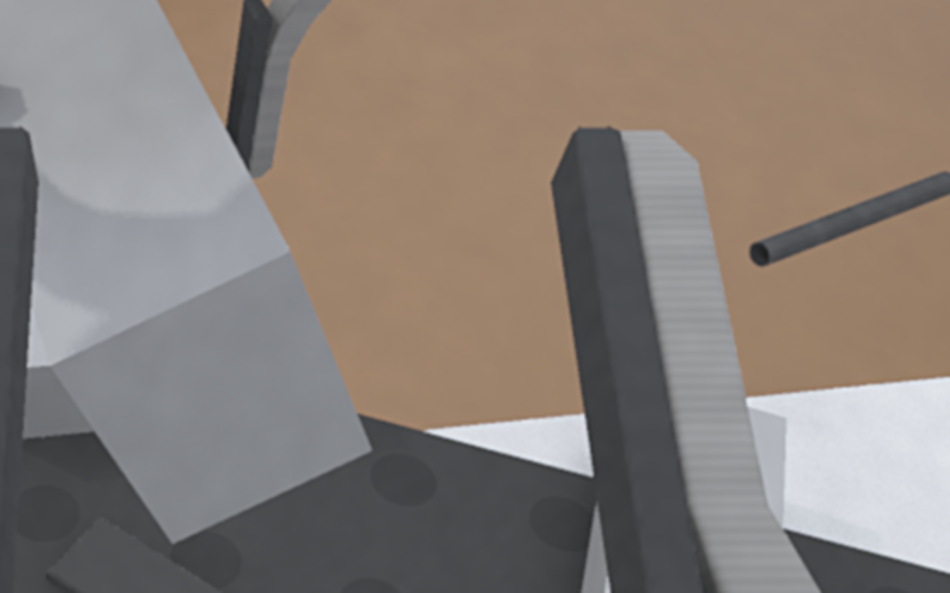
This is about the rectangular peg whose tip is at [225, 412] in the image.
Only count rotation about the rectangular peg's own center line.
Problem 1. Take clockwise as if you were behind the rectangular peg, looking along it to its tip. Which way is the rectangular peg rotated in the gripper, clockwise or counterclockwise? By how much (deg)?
24° clockwise
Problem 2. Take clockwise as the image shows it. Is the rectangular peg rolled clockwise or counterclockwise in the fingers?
counterclockwise
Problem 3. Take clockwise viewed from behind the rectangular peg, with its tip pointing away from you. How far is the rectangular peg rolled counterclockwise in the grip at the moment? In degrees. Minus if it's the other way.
-24
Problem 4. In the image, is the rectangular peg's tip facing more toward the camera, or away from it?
toward
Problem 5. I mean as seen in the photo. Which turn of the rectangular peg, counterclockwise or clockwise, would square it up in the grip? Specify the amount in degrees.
24° clockwise
